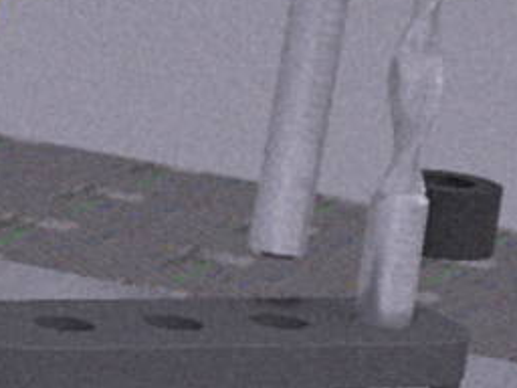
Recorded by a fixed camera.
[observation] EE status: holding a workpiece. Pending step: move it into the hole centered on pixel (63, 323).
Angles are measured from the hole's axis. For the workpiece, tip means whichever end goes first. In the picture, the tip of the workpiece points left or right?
left

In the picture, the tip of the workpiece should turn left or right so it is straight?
right

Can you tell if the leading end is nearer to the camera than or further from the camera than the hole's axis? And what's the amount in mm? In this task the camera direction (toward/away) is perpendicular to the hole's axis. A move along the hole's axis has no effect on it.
Further, 28 mm

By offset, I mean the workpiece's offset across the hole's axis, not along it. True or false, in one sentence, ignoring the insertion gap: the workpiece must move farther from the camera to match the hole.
False, it must not move farther from the camera.

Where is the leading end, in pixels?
(276, 253)

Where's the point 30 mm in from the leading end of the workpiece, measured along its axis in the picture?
(307, 71)

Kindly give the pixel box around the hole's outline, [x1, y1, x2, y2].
[32, 315, 94, 331]

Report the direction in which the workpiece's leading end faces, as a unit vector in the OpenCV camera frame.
[-0.14, 0.94, 0.31]

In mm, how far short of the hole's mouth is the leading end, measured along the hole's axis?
9 mm

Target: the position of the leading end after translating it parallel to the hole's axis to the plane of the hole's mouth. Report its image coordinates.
(268, 307)

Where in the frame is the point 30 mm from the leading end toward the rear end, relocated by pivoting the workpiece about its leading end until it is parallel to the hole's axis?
(300, 71)

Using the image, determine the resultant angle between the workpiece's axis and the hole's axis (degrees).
2°
